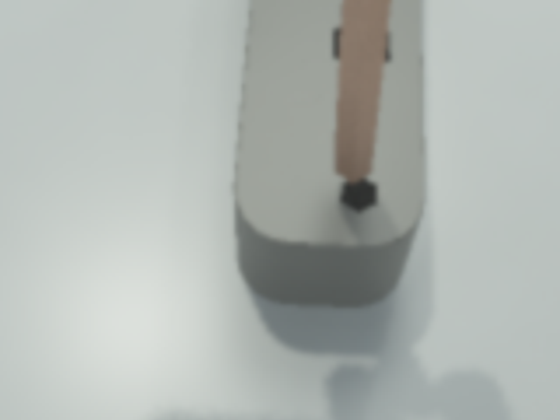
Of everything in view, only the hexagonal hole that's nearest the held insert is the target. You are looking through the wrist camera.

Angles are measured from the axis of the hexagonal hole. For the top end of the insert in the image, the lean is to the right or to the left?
left
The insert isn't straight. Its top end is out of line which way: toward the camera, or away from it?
away
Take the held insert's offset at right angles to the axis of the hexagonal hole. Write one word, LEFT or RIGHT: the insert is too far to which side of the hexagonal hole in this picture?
LEFT
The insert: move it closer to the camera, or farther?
Closer
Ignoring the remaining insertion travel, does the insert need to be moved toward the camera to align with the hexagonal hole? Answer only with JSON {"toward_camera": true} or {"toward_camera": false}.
{"toward_camera": true}
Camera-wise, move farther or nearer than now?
Nearer
